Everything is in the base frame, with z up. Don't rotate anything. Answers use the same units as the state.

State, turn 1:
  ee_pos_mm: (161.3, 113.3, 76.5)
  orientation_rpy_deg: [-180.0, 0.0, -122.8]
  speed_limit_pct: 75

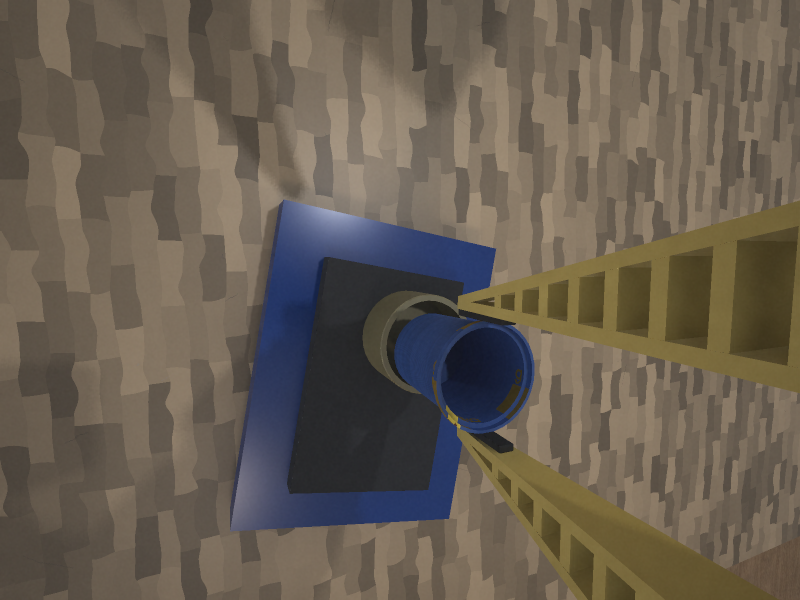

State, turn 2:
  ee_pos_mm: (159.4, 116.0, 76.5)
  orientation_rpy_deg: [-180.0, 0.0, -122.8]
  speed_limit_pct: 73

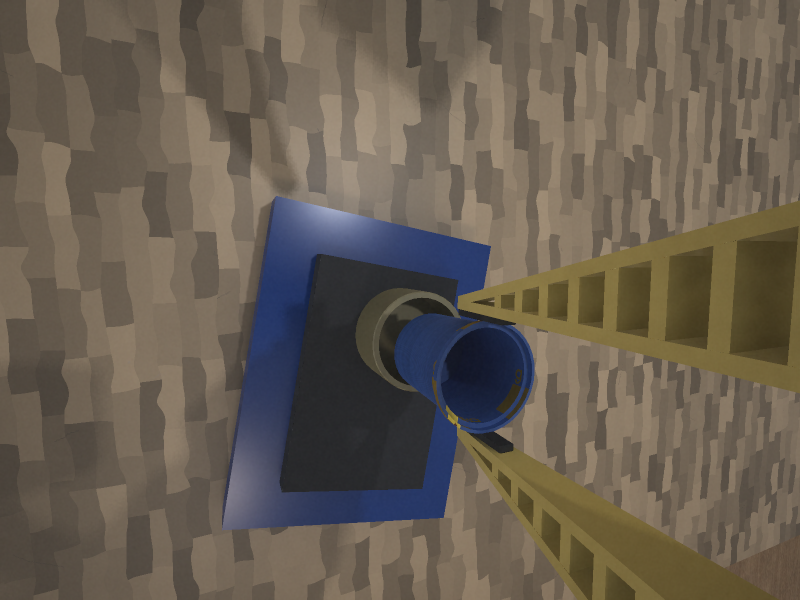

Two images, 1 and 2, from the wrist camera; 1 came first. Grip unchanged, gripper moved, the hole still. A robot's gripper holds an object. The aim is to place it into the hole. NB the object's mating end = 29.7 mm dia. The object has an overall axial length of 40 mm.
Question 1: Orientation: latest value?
[-180.0, 0.0, -122.8]

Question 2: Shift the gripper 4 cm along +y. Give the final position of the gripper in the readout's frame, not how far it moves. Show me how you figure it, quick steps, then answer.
Now at (159.4, 116.0, 76.5)
Move by (0.0, 40.0, 0.0)
x: 159.4 + 0.0 = 159.4
y: 116.0 + 40.0 = 156.0
z: 76.5 + 0.0 = 76.5
Final answer: (159.4, 156.0, 76.5)
